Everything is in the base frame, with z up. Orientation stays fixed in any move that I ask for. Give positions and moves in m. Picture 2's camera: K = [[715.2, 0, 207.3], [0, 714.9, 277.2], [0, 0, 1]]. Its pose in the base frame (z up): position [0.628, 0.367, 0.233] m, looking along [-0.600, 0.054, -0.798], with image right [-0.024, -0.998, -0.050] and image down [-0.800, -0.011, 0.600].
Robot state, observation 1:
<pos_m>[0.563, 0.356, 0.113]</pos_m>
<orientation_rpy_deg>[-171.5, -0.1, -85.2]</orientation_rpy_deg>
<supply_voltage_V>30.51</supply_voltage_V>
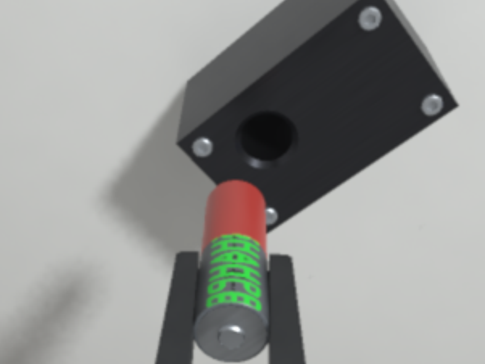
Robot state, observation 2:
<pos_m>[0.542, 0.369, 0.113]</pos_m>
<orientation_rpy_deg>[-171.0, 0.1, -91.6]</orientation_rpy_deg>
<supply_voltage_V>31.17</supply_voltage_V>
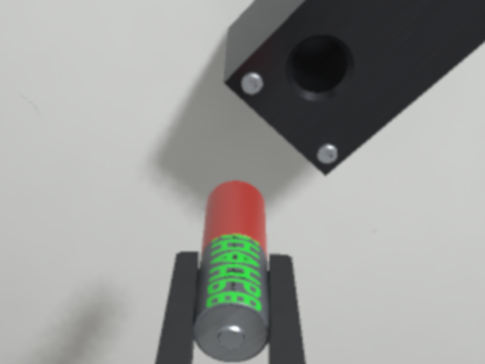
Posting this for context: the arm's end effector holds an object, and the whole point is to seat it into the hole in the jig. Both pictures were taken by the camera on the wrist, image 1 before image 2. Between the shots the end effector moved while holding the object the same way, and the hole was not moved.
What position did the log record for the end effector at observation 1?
[0.563, 0.356, 0.113]
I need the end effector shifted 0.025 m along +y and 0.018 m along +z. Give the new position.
[0.542, 0.394, 0.131]
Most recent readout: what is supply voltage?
31.17 V
